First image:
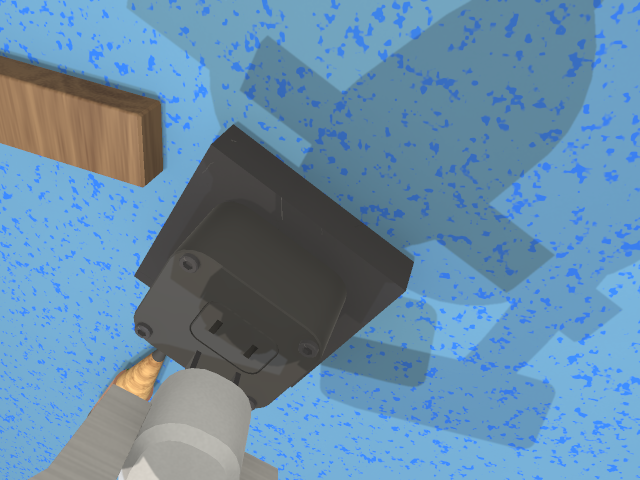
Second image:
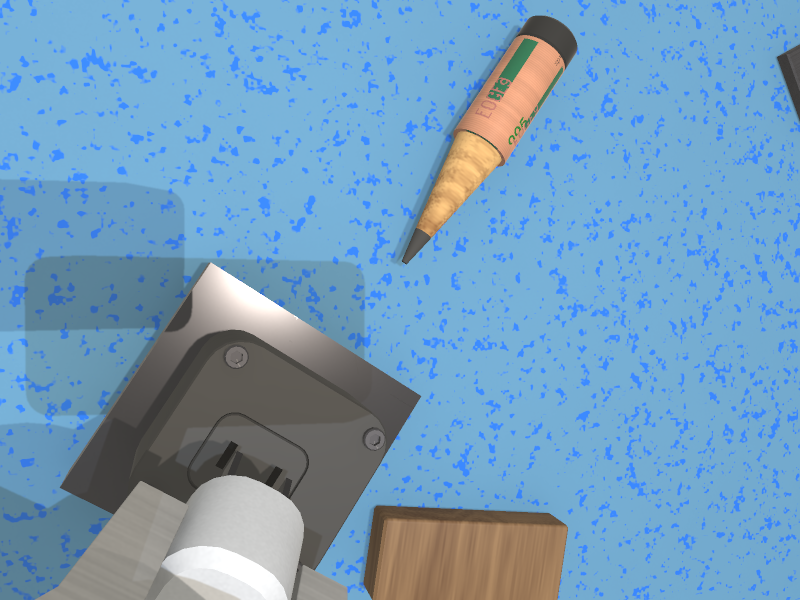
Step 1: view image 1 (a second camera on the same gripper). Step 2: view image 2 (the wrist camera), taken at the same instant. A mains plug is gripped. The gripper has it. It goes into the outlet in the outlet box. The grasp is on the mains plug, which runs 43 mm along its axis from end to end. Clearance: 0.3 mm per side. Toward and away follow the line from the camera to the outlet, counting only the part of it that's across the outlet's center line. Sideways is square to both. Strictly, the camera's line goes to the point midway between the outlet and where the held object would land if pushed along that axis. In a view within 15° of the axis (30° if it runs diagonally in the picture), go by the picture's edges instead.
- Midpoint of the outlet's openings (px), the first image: (233, 339)
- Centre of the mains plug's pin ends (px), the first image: (213, 369)
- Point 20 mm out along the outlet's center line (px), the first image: (201, 390)
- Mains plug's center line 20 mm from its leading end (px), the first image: (199, 414)
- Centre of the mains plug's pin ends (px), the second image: (258, 474)
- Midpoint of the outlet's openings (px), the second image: (249, 467)
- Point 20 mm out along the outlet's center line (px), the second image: (258, 494)
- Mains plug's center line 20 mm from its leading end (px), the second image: (239, 531)
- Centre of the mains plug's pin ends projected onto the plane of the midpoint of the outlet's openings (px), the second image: (253, 461)
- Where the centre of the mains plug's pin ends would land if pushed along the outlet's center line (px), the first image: (230, 342)
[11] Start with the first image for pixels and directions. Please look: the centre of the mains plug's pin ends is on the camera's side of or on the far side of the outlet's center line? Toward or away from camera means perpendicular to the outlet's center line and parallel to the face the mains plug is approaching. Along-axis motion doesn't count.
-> Far side
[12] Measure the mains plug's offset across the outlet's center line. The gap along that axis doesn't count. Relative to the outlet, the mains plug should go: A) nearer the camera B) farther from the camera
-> A
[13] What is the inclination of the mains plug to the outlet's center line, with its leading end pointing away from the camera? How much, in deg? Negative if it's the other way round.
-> 22
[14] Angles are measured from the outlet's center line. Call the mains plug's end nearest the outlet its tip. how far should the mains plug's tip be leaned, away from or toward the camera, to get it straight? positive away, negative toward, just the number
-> -22°
